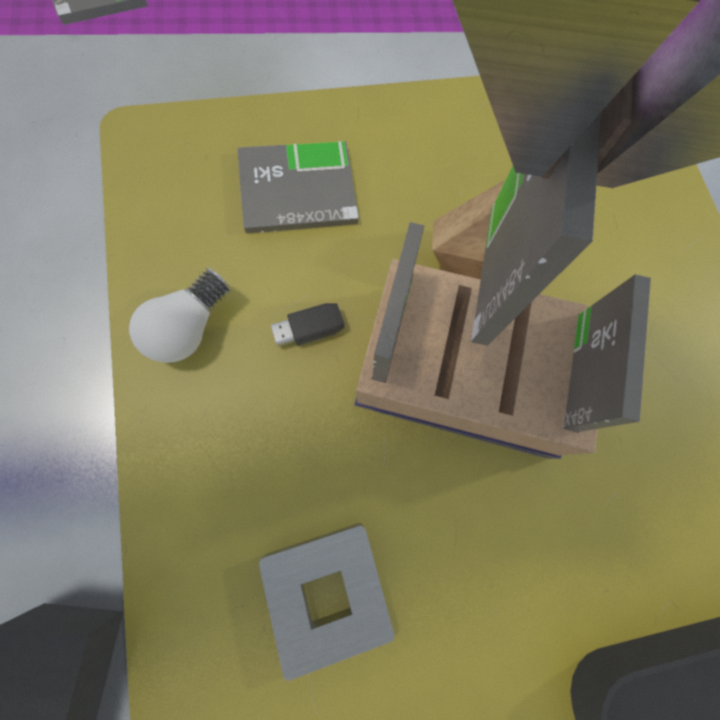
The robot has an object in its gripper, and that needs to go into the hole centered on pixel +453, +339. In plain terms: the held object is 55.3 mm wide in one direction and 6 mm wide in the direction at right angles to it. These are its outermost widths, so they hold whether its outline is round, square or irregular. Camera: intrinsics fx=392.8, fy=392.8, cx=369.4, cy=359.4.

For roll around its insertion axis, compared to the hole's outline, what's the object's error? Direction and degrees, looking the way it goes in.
Counterclockwise 3°
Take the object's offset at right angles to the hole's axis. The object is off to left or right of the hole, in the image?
Right
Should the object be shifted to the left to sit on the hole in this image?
Yes
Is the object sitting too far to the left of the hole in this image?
No
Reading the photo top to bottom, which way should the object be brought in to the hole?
Toward the bottom
